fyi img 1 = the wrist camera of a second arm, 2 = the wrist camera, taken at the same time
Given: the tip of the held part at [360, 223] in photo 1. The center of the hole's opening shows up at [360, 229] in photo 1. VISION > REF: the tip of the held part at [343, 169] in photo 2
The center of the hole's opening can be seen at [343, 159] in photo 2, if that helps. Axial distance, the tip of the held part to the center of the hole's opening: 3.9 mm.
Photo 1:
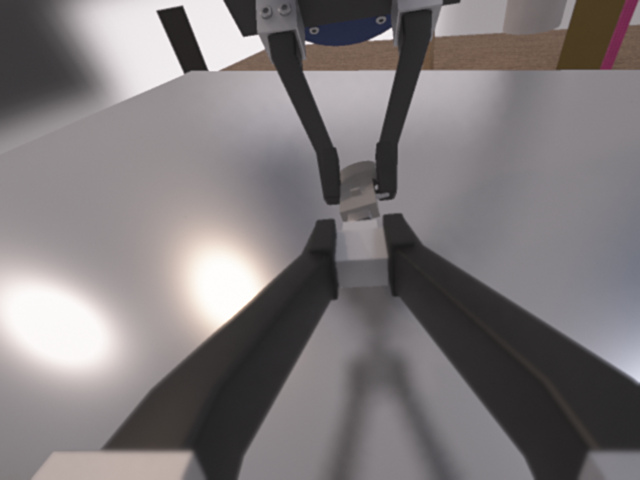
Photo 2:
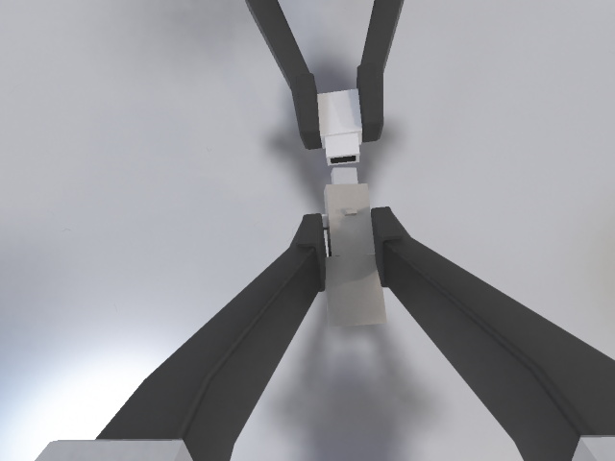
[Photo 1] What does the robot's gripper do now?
Turn the held part 13° anticlockwise, as seen from its rear end. Then push it straight in.
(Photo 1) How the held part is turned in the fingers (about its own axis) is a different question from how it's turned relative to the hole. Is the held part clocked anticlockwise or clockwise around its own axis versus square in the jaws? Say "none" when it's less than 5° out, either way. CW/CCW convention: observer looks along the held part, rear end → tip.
clockwise
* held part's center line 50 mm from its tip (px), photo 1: [356, 170]
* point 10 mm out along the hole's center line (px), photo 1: [359, 215]
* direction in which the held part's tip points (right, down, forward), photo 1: [-0.06, 0.56, -0.83]
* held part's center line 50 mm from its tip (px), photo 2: [357, 318]
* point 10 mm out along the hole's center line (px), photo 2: [345, 186]
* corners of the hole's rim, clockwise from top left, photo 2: [330, 158], [356, 155], [355, 161], [331, 163]
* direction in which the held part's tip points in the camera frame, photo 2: [-0.06, -0.97, 0.24]
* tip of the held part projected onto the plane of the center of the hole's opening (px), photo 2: [342, 159]
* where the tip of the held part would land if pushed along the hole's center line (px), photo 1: [360, 229]
